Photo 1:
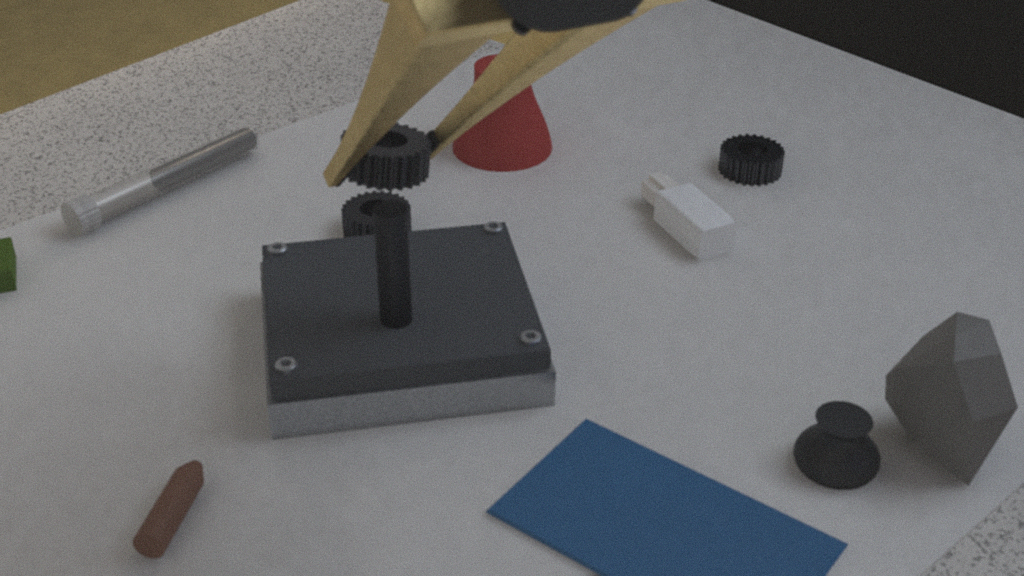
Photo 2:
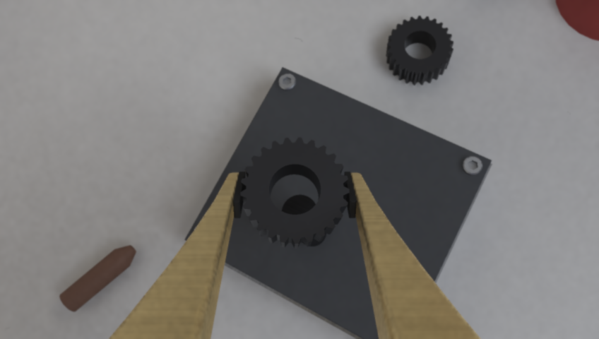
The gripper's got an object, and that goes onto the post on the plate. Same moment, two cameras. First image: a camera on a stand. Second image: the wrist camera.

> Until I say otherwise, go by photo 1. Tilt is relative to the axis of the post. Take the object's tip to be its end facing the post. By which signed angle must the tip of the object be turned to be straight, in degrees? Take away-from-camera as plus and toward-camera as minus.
+4°
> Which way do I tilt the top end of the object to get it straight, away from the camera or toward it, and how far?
Toward the camera, 4 degrees
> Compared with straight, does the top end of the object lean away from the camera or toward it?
away
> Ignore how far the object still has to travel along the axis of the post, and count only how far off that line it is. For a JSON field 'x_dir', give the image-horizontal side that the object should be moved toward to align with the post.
right
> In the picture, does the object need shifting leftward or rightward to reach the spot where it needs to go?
It needs shifting rightward.
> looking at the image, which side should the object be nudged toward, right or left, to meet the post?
right
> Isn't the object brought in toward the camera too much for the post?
No
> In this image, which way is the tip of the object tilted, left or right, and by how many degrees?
Left, 6 degrees
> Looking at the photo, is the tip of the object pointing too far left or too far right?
It's pointing too far left.
